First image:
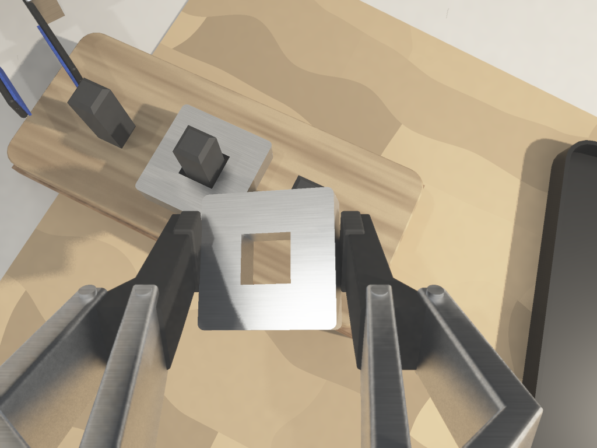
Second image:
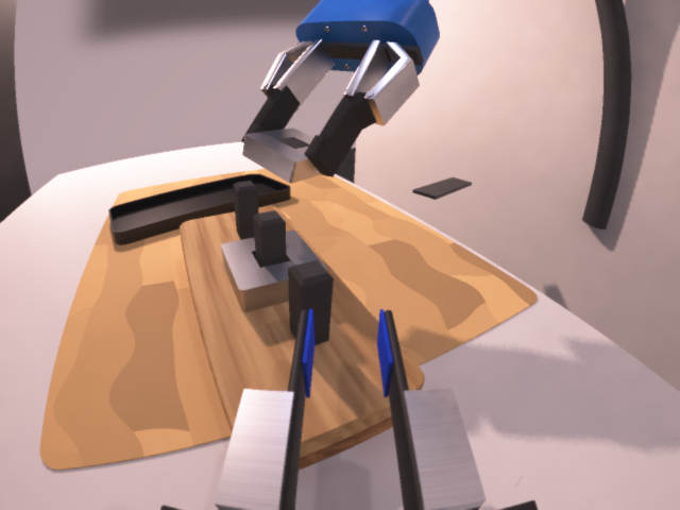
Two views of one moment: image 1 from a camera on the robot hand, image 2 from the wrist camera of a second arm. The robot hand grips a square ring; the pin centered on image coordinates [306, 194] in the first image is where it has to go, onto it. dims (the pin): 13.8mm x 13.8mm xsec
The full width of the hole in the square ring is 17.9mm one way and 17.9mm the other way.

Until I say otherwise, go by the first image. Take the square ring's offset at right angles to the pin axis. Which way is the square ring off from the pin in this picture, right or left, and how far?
Left, 12 mm
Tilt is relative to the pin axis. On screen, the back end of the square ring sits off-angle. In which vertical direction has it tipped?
Down
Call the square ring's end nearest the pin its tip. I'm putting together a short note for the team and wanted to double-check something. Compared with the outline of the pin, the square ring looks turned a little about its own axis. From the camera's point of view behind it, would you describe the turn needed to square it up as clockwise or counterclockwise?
Clockwise
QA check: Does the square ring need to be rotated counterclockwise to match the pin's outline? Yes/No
No
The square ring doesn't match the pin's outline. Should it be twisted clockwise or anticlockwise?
clockwise
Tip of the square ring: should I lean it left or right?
Left.
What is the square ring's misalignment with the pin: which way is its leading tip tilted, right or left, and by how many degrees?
Right, 12 degrees
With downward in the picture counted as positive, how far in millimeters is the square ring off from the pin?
+31 mm
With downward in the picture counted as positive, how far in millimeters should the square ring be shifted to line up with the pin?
-31 mm
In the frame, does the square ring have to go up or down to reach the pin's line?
It has to go up in the frame.
